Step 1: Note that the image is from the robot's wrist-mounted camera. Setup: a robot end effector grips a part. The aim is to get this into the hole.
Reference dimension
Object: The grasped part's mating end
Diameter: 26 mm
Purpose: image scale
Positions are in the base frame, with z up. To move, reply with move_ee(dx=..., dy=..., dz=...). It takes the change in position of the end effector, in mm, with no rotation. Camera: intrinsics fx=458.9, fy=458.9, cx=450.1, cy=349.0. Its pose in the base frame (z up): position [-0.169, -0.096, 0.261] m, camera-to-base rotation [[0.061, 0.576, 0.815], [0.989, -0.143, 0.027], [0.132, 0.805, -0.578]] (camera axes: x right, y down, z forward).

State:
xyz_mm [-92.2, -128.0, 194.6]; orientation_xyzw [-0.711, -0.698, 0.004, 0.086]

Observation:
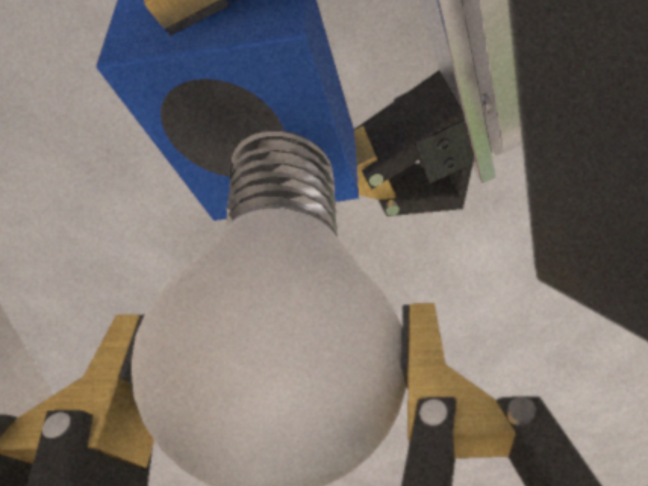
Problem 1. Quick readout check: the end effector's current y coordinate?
-128.0

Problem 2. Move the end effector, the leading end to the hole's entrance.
move_ee(dx=-11.5, dy=-9.8, dz=1.0)

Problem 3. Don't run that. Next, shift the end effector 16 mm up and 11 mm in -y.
move_ee(dx=0.0, dy=-11.0, dz=16.0)
